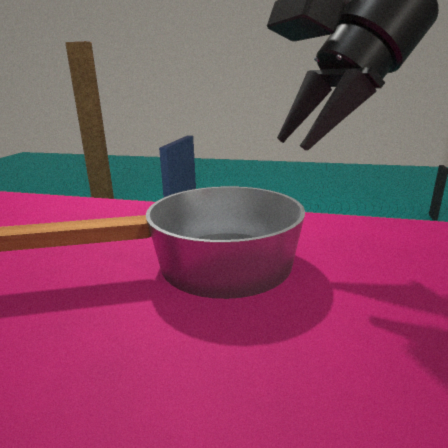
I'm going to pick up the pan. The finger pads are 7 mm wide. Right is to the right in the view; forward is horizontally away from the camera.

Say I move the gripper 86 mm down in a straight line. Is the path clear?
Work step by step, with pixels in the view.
Path of the gripper's tip: [291, 144] to [286, 230]
Height above the table: 111 mm to 24 mm
After 53 mm, a finger hits the pan at [301, 208].
Answer: No
